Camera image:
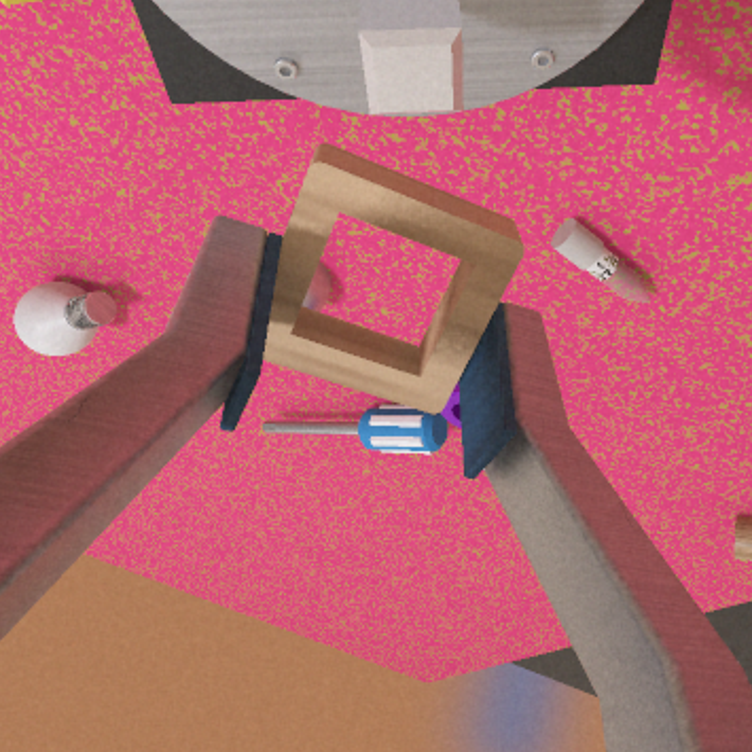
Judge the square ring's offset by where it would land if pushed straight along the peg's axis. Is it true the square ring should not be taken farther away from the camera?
No
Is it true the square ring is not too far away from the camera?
Yes
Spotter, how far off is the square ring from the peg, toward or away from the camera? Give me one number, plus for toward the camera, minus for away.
+0.9 mm
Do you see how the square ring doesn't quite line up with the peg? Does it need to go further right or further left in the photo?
It needs to go further right.
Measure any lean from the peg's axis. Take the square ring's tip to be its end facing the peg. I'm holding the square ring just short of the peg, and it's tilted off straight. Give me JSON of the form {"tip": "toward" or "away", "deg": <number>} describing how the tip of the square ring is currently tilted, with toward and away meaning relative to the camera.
{"tip": "away", "deg": 25}
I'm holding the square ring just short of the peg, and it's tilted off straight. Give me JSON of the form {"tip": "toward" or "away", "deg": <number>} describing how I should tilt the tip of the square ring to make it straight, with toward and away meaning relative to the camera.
{"tip": "toward", "deg": 25}
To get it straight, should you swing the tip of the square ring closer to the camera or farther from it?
closer
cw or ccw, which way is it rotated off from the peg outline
cw
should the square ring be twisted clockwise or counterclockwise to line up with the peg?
counterclockwise
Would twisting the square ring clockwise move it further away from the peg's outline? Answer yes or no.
Yes
